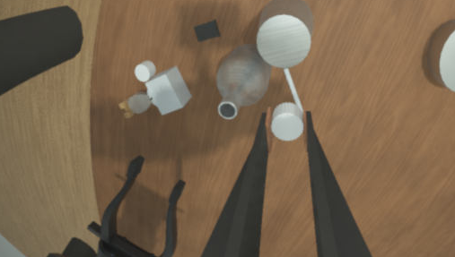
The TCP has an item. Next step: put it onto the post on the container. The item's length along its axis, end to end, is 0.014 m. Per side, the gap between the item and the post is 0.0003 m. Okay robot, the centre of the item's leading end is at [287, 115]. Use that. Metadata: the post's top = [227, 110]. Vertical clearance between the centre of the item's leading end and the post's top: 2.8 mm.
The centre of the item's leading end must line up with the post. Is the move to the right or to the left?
Left

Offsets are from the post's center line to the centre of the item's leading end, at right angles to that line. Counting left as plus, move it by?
37.9 mm

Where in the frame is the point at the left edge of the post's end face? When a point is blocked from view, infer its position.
[218, 107]

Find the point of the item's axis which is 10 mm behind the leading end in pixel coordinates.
[287, 123]

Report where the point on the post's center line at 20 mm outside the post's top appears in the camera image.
[220, 126]

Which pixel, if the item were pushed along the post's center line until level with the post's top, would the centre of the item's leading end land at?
[287, 113]

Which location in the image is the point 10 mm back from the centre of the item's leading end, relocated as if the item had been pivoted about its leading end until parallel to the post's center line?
[287, 123]
